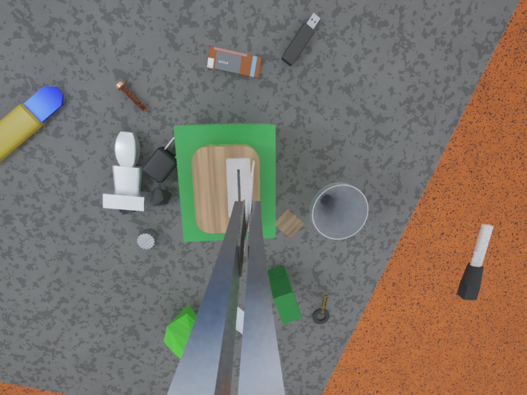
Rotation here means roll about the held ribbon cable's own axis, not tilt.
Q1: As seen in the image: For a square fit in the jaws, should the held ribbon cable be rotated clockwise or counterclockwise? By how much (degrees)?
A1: Counterclockwise, 9 degrees
